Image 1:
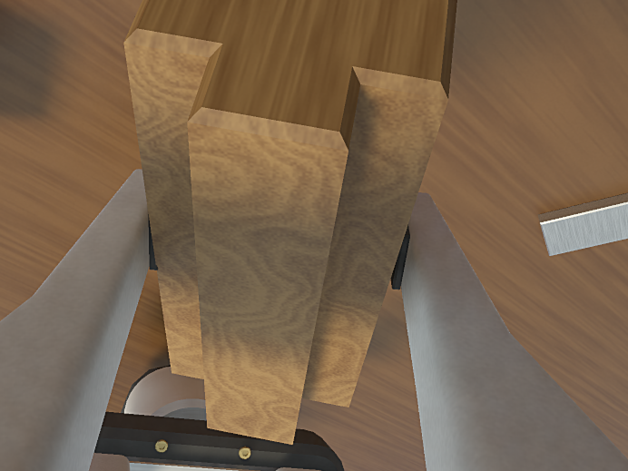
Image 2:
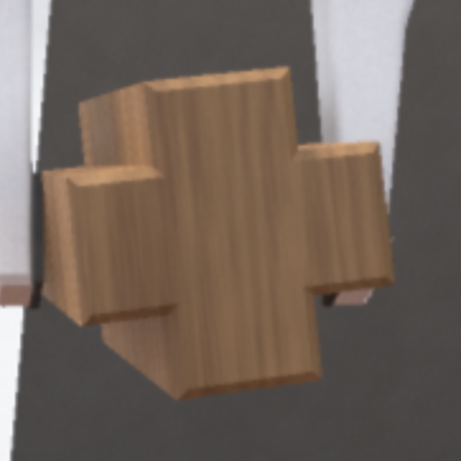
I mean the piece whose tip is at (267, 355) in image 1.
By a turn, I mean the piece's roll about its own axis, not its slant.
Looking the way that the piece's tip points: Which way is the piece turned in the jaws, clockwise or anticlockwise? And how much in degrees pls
7° clockwise
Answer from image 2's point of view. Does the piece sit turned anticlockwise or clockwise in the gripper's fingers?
anticlockwise
